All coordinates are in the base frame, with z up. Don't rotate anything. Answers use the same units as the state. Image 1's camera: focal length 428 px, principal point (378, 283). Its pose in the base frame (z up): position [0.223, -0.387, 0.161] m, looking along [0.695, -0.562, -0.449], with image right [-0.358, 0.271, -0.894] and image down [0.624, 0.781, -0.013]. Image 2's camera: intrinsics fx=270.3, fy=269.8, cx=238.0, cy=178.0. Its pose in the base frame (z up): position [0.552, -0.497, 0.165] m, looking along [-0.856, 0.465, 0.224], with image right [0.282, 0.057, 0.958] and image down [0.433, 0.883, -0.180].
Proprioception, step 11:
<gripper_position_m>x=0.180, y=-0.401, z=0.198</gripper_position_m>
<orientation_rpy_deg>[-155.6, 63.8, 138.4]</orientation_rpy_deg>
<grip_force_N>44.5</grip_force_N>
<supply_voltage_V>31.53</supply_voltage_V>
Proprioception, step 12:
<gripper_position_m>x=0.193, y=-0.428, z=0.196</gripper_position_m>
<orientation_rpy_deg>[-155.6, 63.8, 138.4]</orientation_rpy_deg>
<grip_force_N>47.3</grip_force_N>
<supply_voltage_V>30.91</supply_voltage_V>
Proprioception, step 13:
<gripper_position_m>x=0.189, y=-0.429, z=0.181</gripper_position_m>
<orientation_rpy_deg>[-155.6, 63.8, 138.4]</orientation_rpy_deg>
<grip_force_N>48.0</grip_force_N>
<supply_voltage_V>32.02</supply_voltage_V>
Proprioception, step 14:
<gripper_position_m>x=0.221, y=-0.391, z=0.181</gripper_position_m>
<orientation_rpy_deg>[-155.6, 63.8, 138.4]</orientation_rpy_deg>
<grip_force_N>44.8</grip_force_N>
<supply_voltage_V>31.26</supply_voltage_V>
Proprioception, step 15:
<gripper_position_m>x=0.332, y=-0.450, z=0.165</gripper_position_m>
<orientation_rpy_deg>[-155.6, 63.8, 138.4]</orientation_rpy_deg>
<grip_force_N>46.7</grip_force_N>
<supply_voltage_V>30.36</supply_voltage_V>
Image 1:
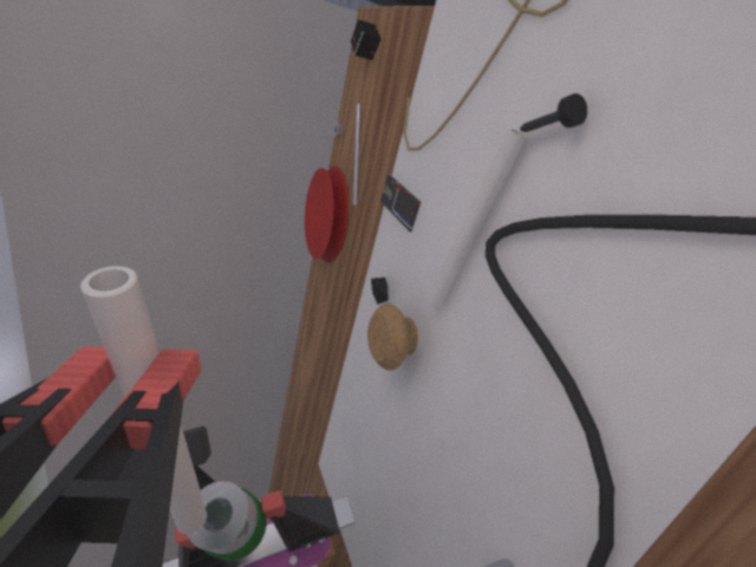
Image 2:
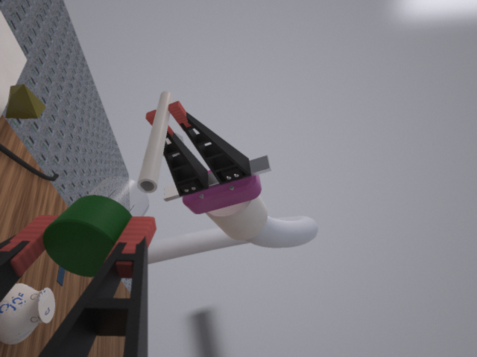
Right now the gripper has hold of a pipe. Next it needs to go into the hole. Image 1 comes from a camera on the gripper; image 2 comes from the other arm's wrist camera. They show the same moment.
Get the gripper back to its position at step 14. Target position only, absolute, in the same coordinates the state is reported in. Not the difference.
x=0.221, y=-0.391, z=0.181
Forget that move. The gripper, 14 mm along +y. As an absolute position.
x=0.332, y=-0.436, z=0.165
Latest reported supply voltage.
30.36 V
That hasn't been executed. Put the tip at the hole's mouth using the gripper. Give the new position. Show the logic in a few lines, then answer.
Now at x=0.332, y=-0.450, z=0.165
Move by x=0.015, y=-0.003, z=-0.010
x: 0.332 + 0.015 = 0.347
y: -0.450 - 0.003 = -0.453
z: 0.165 - 0.010 = 0.155
=> x=0.347, y=-0.453, z=0.155
